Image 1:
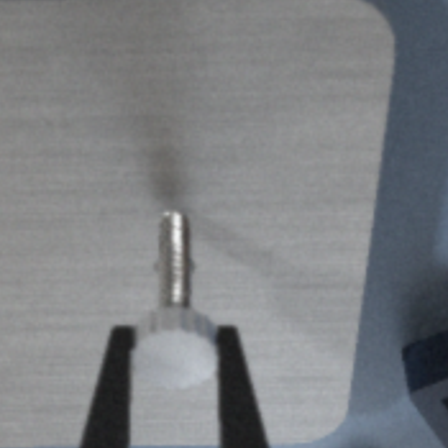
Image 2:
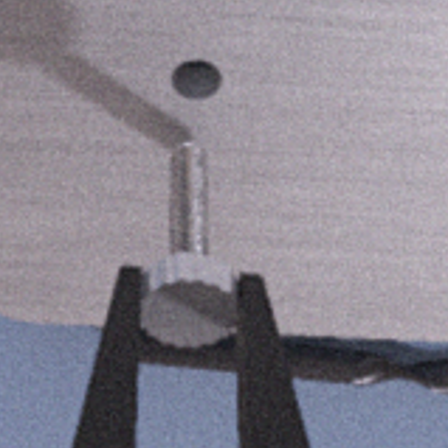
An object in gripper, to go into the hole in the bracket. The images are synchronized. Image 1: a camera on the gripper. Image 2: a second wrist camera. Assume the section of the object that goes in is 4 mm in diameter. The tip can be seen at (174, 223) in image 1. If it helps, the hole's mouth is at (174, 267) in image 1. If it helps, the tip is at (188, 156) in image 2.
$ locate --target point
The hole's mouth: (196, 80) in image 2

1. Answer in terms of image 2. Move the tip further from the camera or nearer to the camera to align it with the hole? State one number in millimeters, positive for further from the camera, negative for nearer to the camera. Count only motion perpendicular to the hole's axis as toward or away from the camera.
-9

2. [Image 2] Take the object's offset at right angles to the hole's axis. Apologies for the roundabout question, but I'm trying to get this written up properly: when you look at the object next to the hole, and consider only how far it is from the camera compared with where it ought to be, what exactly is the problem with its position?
It's too far from the camera

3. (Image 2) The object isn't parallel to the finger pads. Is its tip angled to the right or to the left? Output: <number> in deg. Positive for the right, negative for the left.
0

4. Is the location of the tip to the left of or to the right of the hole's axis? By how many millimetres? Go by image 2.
1 mm left

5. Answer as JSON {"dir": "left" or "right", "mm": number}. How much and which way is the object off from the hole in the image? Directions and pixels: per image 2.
{"dir": "left", "mm": 1}
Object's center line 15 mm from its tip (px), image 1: (174, 311)
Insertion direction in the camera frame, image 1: [0.00, -0.72, 0.70]
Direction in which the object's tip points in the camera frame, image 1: [0.00, -0.72, 0.70]
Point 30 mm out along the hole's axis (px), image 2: (197, 297)
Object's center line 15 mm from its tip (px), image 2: (188, 258)
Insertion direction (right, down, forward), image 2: [0.00, -0.72, 0.70]
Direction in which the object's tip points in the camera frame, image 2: [0.00, -0.72, 0.70]
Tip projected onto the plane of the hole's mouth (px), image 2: (188, 146)
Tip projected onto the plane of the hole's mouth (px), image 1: (174, 213)

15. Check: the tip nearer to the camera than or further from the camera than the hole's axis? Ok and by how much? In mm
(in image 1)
9 mm nearer

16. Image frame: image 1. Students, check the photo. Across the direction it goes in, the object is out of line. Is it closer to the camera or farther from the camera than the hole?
Closer

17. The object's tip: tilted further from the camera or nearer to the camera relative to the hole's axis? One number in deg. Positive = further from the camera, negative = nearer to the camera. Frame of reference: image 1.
0
